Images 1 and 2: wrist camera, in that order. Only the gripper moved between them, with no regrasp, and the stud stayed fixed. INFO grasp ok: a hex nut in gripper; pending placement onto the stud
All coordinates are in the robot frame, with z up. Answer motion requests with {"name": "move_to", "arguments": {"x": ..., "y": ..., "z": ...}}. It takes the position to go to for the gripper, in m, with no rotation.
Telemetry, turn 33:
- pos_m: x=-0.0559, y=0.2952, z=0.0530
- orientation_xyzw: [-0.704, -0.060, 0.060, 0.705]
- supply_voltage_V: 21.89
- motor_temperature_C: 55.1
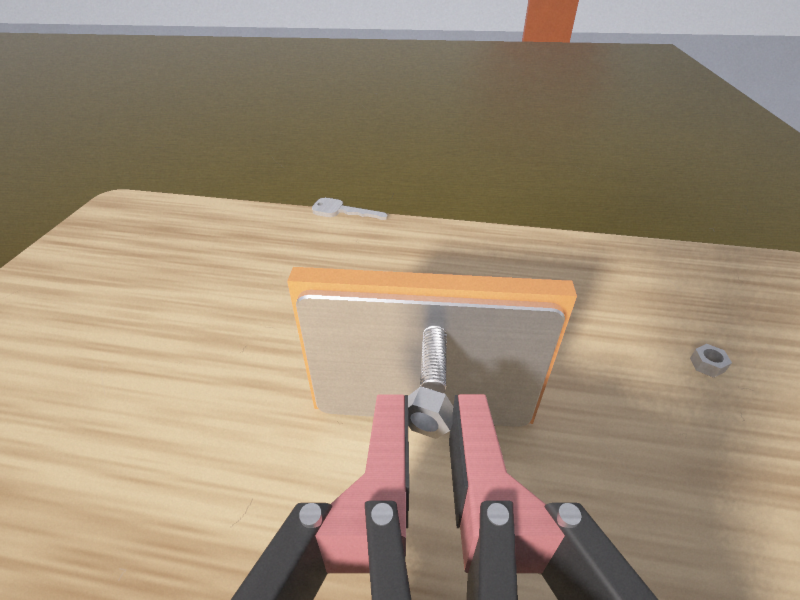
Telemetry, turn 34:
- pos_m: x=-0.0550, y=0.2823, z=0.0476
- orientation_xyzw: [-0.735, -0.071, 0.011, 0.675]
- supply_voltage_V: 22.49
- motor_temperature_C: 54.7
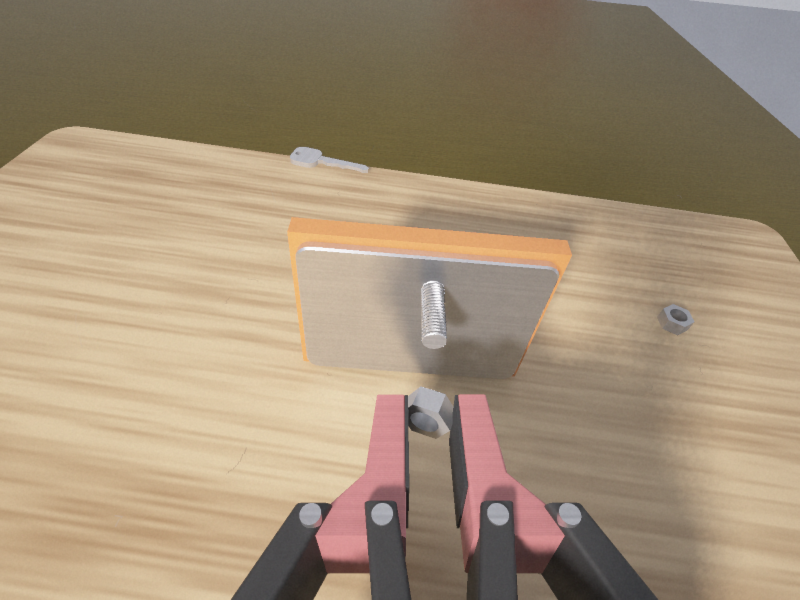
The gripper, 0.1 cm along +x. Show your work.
Now at x=-0.0550, y=0.2823, z=0.0476
Move by x=0.0010, y=0.0000, z=0.0000
x: -0.0550 + 0.0010 = -0.0540
y: 0.2823 + 0.0000 = 0.2823
z: 0.0476 + 0.0000 = 0.0476
=> {"name": "move_to", "arguments": {"x": -0.0540, "y": 0.2823, "z": 0.0476}}
